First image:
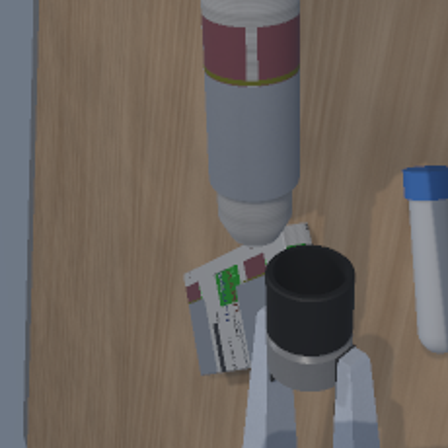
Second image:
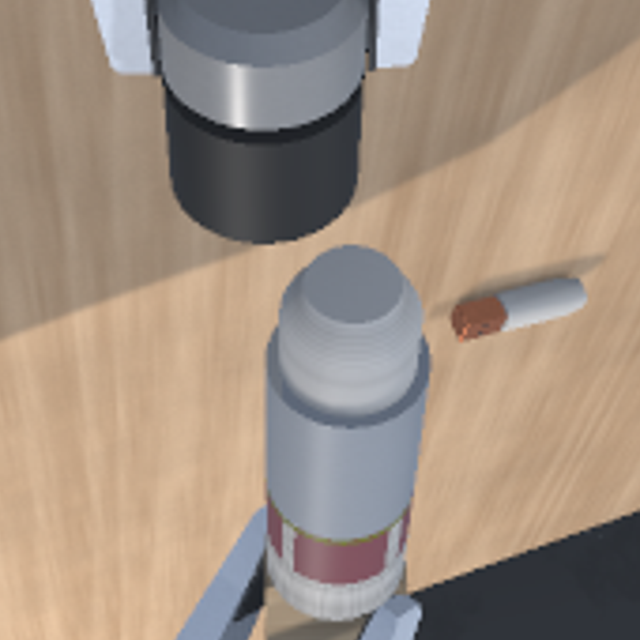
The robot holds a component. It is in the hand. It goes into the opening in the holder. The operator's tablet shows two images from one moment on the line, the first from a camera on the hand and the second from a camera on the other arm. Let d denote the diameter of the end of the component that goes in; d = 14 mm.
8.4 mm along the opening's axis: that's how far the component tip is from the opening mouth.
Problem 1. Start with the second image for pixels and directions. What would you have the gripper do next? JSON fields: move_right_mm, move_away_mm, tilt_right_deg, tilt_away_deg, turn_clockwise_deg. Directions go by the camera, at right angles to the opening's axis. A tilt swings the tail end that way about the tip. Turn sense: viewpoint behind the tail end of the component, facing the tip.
{"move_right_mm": -8.6, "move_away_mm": 6.0, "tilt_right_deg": 0, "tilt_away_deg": 0, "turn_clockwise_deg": 0}
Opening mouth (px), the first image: (310, 270)
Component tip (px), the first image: (255, 231)
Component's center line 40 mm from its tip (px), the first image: (251, 37)
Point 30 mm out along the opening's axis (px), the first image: (311, 133)
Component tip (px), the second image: (353, 283)
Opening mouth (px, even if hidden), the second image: (264, 174)
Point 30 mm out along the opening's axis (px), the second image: (266, 361)
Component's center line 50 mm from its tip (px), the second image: (336, 541)
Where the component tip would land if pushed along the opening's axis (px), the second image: (356, 226)
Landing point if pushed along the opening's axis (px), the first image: (256, 267)
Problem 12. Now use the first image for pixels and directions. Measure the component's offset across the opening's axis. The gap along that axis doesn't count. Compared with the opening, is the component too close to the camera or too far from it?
Too far
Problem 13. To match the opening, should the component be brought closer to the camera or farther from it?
Closer
